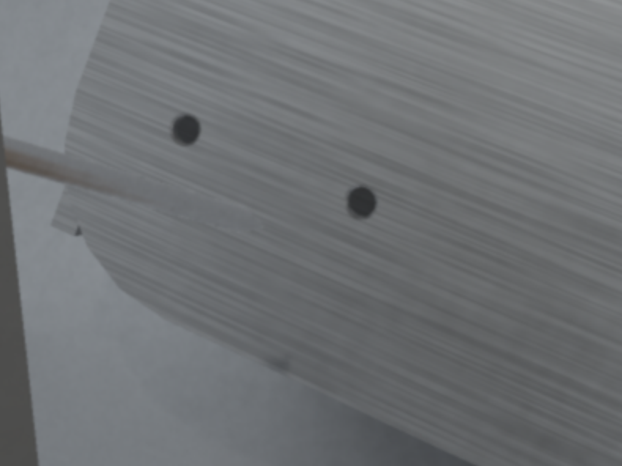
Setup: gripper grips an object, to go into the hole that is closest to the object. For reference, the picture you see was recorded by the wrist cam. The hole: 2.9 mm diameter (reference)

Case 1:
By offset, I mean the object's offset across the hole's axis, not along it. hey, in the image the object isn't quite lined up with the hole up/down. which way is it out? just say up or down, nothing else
down
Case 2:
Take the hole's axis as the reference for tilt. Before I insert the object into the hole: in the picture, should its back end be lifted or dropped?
Dropped
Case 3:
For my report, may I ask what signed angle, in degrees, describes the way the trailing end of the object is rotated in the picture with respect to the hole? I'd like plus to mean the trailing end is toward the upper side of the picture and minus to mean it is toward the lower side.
+11.6°
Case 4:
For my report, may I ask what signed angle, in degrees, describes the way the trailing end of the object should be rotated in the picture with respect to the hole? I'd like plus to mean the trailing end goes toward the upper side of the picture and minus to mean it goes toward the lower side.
-11.6°
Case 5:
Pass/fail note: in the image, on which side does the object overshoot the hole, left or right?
Left
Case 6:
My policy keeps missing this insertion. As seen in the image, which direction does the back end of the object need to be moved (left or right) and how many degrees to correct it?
Right, 21.2 degrees
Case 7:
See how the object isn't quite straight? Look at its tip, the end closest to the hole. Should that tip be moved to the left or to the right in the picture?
Left
